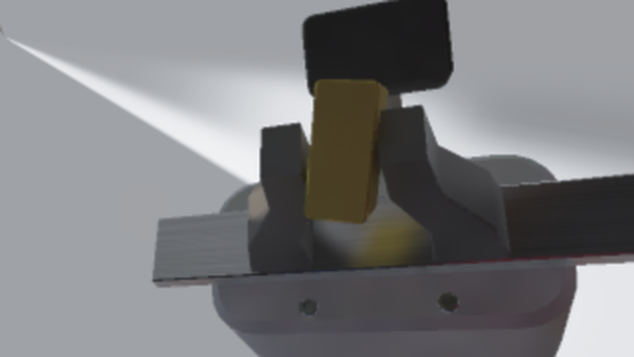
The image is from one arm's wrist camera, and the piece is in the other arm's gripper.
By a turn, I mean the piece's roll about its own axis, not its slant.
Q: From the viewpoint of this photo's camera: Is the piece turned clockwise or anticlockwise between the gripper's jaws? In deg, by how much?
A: Clockwise, 11 degrees
